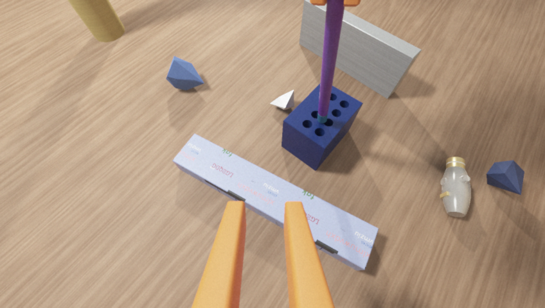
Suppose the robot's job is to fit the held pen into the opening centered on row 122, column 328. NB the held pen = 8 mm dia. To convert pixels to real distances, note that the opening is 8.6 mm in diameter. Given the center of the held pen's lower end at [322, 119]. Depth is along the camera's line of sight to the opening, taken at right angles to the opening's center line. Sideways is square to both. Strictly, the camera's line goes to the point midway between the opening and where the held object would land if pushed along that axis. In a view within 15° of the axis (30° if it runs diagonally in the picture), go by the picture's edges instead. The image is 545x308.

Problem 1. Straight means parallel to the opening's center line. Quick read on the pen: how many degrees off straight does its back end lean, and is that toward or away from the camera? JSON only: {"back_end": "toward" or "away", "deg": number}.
{"back_end": "toward", "deg": 10}

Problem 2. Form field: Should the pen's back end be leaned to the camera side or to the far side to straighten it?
The back end should be leaned 10° to the far side.

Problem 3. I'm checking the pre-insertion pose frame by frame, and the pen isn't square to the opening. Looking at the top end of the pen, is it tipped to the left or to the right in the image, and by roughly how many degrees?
To the left, about 5°

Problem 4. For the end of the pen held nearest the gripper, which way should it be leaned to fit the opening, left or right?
right

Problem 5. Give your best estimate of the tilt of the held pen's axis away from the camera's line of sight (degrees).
27°

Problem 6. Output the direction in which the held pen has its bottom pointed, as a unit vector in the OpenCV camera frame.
[0.15, 0.35, 0.93]

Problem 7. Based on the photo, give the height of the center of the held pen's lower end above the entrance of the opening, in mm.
2 mm

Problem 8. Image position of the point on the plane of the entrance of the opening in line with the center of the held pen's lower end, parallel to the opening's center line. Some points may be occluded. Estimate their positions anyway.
[321, 120]
